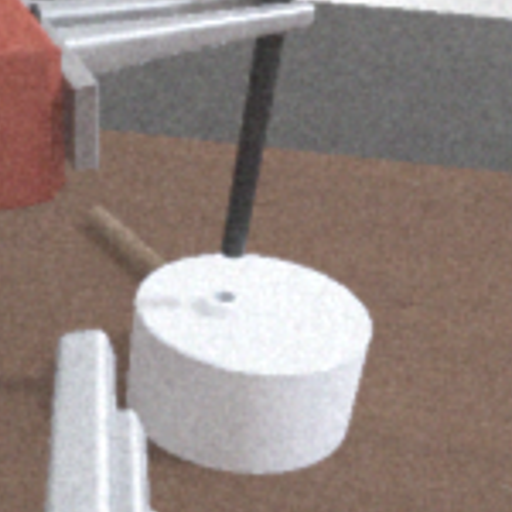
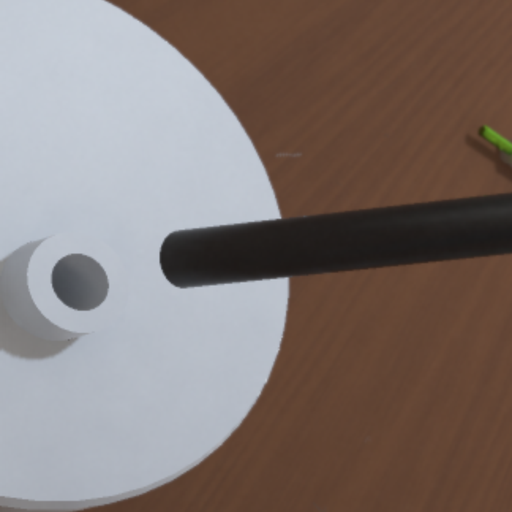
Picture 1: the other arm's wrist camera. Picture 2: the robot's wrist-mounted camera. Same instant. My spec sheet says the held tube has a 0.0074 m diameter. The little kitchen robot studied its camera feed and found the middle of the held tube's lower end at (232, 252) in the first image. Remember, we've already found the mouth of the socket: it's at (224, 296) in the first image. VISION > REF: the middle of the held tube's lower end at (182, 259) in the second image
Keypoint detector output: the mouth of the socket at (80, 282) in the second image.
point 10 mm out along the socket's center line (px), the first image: (228, 267)
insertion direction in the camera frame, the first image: [-0.06, 0.79, 0.61]
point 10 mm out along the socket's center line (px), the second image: (140, 264)
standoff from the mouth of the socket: 15.6 mm
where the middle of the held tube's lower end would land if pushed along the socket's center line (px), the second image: (88, 286)
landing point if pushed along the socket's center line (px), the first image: (225, 298)

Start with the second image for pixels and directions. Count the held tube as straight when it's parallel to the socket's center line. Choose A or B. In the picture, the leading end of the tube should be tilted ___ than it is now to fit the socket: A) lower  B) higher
A

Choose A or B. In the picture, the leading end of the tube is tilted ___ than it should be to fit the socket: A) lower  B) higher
B

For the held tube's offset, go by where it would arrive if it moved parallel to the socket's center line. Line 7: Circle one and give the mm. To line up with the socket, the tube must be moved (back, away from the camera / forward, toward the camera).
Forward, toward the camera, 0.8 mm

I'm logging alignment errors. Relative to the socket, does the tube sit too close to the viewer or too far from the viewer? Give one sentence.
It sits too far from the viewer.

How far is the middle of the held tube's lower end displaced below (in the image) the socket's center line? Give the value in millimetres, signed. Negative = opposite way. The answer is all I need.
+0.8

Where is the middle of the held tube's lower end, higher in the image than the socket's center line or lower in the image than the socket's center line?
lower

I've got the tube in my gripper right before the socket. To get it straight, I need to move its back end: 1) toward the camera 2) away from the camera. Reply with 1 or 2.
1
